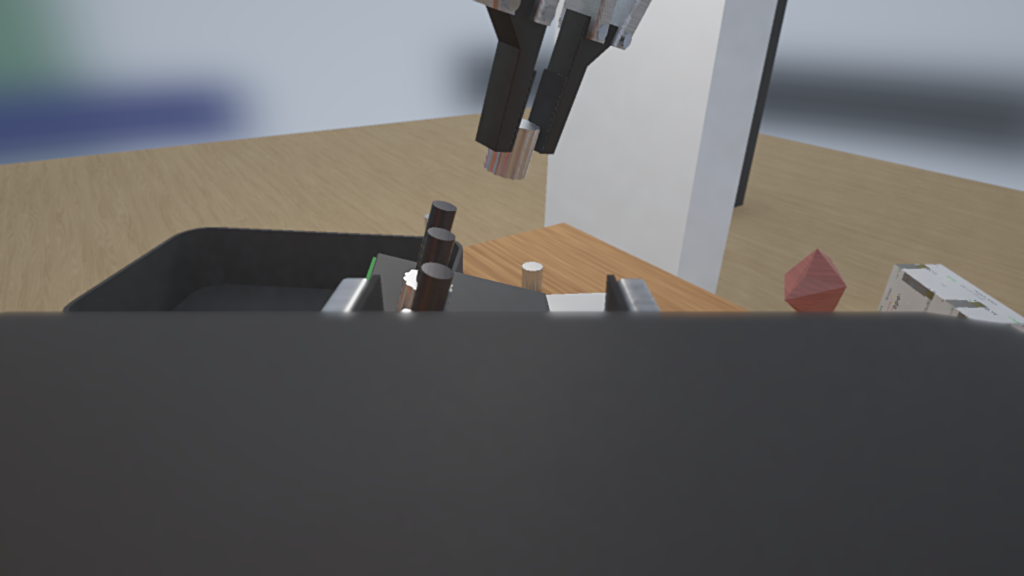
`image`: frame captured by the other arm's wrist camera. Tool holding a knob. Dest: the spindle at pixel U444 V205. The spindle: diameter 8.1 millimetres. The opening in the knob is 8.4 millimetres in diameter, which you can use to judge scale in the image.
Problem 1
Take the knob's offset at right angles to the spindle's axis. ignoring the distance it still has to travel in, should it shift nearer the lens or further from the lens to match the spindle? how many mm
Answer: nearer the lens, 16 mm

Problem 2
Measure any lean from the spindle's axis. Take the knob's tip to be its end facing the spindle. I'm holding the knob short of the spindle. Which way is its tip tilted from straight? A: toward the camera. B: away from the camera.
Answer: B

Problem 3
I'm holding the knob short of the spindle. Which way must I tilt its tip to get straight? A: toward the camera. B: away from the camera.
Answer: A

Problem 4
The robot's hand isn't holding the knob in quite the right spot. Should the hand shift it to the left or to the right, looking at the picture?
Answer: It should shift it to the left.

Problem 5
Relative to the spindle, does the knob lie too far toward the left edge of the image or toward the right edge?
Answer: It lies too far toward the right edge.

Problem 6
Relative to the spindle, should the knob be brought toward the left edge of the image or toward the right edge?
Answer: It should be brought toward the left edge.
